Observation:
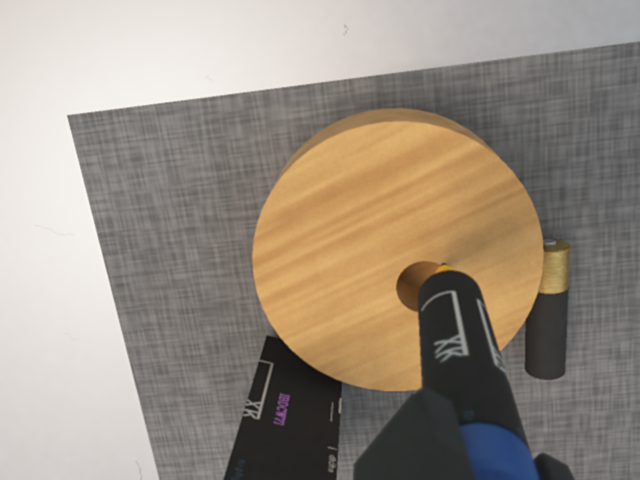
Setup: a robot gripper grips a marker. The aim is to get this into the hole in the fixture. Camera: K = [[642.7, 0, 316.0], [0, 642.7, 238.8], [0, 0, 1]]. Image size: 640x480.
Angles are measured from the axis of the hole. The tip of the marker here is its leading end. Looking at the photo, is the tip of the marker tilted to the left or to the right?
To the right.
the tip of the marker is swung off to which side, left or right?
right
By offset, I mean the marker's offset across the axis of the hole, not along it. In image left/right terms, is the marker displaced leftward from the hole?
No
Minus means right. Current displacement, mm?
-7.7 mm
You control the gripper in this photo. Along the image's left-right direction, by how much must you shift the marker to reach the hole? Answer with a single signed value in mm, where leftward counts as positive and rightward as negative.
+7.7 mm
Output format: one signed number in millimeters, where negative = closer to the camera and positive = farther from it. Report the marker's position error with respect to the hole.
-5.8
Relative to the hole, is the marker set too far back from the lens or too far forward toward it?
Too far forward toward the lens, 5.8 mm.
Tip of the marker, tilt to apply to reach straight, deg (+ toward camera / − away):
3°
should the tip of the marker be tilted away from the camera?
no
